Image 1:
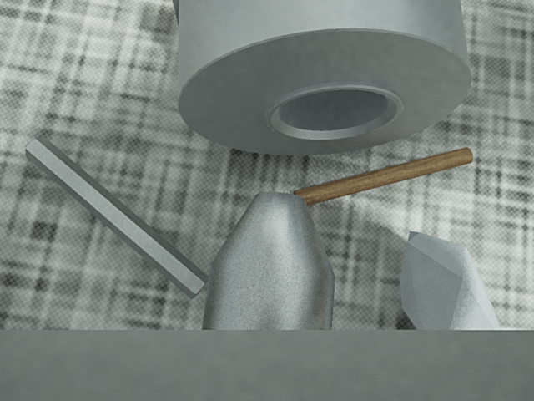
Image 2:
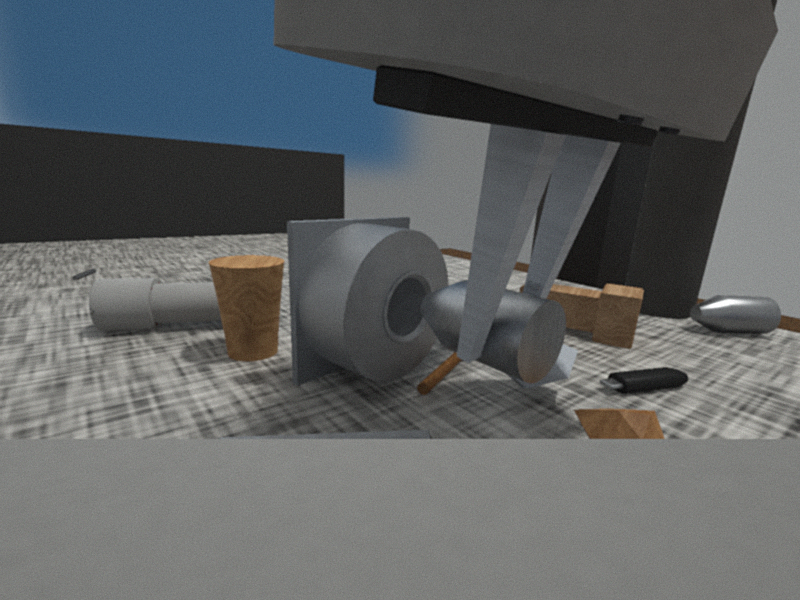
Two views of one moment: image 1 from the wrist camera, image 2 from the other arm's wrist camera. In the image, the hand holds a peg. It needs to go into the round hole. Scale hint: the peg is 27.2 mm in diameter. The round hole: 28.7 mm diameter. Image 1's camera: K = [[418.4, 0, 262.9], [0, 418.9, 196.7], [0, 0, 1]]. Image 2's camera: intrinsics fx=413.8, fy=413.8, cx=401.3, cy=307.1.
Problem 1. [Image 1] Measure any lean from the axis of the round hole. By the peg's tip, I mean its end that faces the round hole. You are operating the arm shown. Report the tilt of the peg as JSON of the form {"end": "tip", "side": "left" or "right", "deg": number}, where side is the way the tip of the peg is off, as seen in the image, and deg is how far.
{"end": "tip", "side": "right", "deg": 7.8}

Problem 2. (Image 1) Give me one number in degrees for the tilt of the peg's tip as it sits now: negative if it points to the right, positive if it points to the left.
-7.8°

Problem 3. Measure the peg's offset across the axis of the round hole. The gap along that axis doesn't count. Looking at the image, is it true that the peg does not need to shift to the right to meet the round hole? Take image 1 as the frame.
No

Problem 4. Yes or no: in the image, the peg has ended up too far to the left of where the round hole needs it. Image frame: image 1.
Yes

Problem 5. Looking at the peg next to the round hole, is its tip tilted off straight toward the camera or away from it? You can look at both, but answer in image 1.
Its tip is tilted off away from the camera.

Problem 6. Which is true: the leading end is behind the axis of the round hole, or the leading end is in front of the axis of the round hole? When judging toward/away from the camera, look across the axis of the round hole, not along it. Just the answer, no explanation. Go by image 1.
In front

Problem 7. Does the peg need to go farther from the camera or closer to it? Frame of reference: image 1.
Farther from the camera, by 12.2 mm.
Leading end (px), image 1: [280, 198]
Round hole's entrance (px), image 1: [332, 118]
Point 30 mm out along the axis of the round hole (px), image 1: [340, 231]
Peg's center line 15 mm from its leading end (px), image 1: [273, 264]
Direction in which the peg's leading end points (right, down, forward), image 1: [0.11, -0.97, 0.22]
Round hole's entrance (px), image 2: [410, 308]
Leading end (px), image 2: [430, 305]
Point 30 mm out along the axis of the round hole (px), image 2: [464, 323]
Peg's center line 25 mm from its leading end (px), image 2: [479, 321]
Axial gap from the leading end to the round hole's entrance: 23.4 mm
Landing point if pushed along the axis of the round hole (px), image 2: [388, 293]
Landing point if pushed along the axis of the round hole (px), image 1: [276, 102]

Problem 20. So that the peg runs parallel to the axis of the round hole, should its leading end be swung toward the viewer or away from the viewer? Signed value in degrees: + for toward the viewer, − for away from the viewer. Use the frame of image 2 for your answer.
7.6

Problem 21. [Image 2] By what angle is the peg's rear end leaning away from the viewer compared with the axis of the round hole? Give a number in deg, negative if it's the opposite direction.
-7.6
